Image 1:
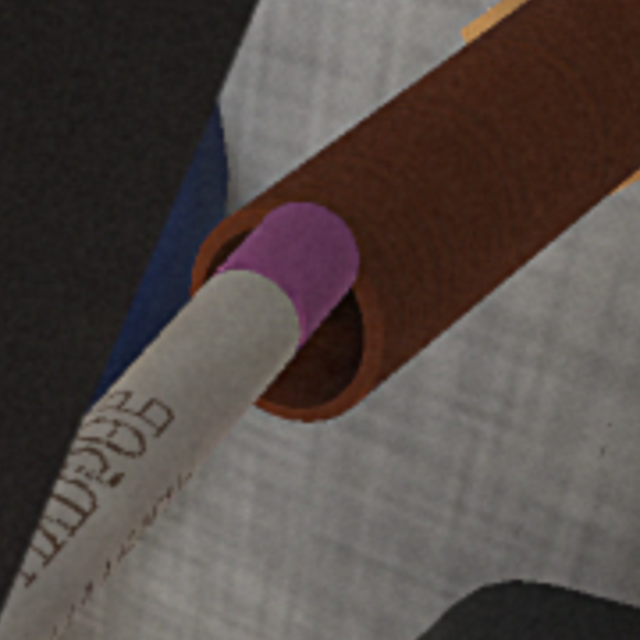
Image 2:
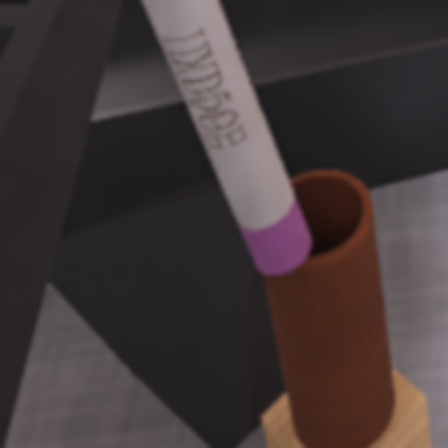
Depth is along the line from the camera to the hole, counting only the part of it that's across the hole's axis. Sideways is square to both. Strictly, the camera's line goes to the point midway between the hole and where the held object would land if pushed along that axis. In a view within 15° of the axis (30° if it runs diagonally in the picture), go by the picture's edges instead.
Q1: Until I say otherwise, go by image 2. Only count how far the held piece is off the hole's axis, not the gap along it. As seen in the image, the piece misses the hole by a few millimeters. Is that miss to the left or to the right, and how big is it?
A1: To the left, 5 mm
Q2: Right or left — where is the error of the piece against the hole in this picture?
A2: Left
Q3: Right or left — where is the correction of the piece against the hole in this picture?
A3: Right
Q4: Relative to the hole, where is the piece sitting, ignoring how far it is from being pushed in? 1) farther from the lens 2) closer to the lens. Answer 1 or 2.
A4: 2
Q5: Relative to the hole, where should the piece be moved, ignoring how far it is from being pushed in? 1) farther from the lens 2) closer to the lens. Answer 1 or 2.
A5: 1
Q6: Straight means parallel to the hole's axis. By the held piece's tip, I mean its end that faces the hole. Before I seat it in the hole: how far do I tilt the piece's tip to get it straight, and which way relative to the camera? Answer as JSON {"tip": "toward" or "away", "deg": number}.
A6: {"tip": "away", "deg": 4}
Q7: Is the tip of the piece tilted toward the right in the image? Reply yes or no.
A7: yes
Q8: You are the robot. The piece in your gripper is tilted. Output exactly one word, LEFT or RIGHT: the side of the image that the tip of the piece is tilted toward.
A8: RIGHT
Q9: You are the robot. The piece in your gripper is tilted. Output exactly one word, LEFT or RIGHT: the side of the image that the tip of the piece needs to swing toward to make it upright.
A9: LEFT
